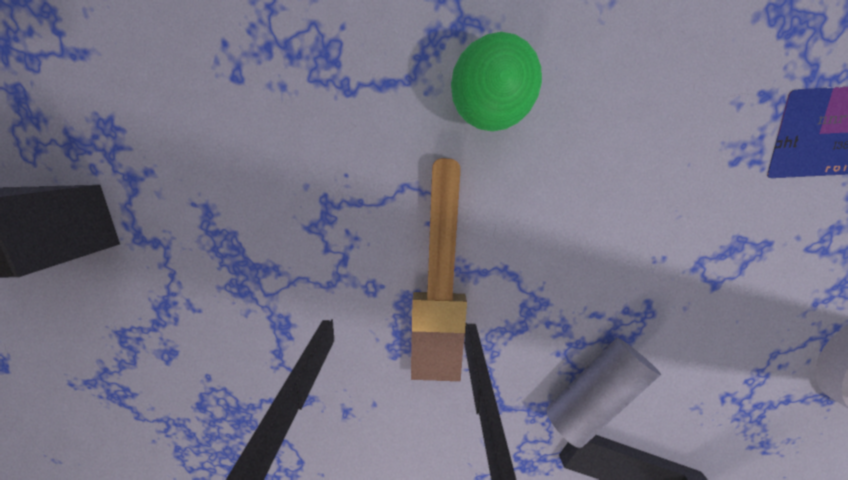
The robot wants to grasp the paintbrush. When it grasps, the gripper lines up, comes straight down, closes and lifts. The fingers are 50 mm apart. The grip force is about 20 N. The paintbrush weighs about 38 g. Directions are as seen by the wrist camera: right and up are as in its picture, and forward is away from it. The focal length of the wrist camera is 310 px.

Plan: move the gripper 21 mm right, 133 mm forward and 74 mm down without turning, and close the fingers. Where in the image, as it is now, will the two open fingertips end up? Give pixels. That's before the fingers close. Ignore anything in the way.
(407, 373) and (469, 374)

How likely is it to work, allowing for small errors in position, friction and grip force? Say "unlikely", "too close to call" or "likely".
likely
